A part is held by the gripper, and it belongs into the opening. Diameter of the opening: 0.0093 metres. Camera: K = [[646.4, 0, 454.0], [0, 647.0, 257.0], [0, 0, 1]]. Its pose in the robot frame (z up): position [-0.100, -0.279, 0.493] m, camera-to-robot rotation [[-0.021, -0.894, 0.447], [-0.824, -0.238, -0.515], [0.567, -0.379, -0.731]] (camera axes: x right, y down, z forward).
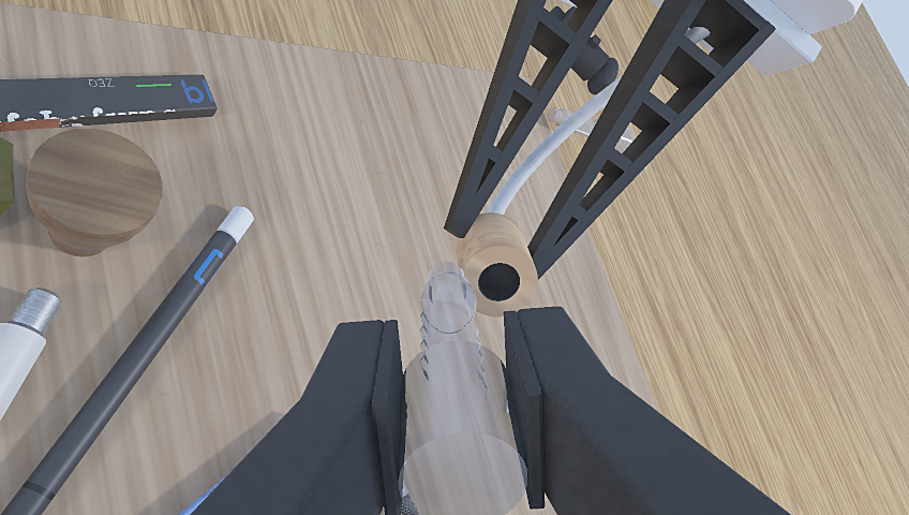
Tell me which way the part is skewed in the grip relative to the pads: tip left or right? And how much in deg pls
0 degrees
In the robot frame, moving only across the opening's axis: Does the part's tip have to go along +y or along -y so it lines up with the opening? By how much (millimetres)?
-y, 11.1 mm
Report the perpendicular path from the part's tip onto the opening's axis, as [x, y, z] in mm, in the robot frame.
[-1.1, -11.1, 5.4]
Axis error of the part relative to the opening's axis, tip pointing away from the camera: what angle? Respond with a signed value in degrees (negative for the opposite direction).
-4
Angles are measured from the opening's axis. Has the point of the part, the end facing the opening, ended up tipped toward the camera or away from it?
Toward the camera
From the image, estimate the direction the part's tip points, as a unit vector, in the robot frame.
[0.80, -0.31, -0.51]
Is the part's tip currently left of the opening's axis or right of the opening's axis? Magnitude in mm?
Left, 11.8 mm
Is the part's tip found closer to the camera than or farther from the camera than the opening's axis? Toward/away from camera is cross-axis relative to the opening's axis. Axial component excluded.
Closer
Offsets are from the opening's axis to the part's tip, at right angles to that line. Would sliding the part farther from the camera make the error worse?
No
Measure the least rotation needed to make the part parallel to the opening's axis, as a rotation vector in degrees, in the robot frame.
[0, 3, -3]
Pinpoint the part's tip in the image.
(446, 276)
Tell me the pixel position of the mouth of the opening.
(499, 282)
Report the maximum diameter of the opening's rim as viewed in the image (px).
40 px
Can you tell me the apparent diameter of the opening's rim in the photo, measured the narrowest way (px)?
36 px
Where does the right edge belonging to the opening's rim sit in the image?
(519, 279)
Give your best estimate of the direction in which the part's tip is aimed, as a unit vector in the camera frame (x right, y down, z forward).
[-0.05, -0.45, 0.89]
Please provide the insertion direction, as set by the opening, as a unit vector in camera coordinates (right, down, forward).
[-0.04, -0.39, 0.92]
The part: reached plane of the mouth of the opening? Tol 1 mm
Yes
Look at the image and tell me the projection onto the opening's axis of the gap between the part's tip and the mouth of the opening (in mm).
0.4 mm
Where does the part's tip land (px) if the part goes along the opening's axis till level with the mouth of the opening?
(446, 275)
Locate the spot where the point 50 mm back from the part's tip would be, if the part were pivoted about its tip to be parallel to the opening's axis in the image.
(456, 407)
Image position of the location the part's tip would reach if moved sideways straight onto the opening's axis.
(499, 283)
